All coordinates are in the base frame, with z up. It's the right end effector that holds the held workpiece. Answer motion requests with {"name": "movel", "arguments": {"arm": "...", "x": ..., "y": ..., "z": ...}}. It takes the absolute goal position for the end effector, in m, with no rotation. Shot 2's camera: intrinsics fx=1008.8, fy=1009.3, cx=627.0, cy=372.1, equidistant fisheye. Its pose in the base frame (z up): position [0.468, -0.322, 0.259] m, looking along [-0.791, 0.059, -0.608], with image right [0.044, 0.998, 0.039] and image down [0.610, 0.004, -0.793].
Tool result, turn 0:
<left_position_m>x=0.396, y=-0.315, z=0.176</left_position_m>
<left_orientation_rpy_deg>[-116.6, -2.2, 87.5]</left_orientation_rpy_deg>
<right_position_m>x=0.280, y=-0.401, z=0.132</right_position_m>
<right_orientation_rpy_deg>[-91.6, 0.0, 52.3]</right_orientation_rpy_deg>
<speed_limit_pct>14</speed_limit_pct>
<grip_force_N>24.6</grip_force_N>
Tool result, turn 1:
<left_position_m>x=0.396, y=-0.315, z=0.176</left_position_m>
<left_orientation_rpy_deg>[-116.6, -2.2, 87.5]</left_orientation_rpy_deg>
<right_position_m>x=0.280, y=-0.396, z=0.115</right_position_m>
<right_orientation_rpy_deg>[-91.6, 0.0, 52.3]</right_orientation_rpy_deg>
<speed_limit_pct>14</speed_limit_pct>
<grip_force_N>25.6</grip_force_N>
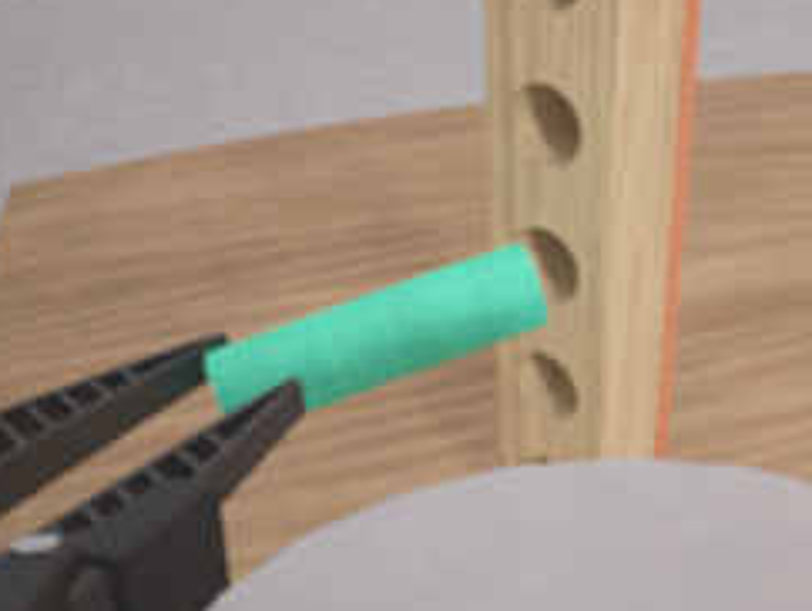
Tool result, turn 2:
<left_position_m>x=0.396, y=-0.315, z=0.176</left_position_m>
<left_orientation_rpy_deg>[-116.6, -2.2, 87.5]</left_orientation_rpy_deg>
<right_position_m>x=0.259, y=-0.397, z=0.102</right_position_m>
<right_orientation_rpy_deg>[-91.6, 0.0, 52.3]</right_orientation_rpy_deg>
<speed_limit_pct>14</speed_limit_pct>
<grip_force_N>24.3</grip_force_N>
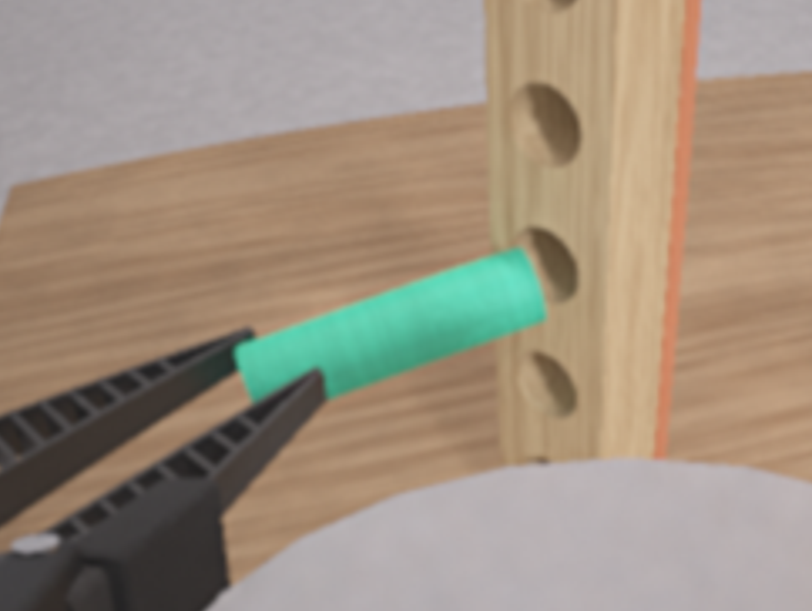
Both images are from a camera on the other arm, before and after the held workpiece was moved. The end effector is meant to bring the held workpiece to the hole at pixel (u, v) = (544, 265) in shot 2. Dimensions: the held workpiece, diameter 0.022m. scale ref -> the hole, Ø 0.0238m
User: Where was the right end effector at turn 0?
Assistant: x=0.280, y=-0.401, z=0.132
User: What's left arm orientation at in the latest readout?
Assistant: [-116.6, -2.2, 87.5]
